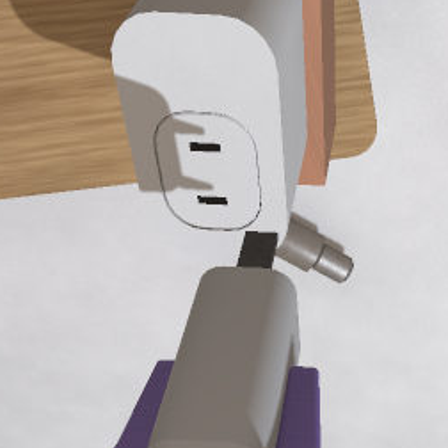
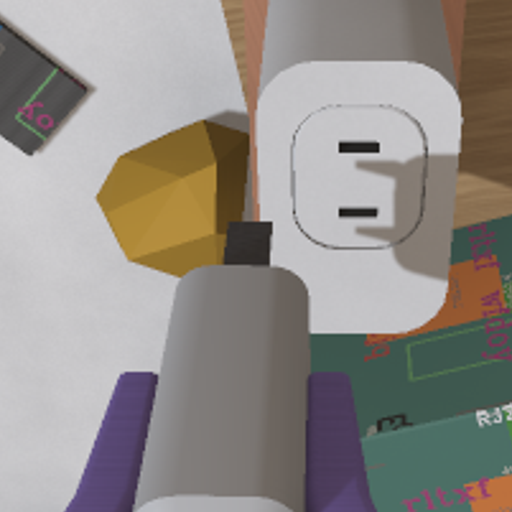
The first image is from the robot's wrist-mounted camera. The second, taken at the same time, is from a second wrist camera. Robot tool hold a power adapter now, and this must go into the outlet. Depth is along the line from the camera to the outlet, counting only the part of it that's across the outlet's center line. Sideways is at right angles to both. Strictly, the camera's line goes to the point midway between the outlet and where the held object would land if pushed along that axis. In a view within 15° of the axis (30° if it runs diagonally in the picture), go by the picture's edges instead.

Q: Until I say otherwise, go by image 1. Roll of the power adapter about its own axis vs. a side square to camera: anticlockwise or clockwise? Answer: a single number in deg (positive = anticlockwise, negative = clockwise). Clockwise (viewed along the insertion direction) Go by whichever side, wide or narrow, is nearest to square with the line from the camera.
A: 16
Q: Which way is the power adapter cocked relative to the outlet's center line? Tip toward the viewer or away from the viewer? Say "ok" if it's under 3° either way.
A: ok
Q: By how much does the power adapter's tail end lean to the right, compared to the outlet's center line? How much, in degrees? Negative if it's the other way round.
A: 0
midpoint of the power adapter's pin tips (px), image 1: (265, 261)
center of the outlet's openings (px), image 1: (208, 174)
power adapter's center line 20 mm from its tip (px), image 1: (250, 324)
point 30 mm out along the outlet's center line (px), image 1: (180, 250)
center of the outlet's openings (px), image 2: (358, 180)
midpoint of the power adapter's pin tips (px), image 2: (252, 261)
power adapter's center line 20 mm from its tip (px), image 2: (243, 344)
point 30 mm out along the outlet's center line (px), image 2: (362, 284)
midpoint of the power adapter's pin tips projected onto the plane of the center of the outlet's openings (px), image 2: (261, 165)
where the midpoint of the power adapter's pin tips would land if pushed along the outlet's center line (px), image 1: (282, 189)
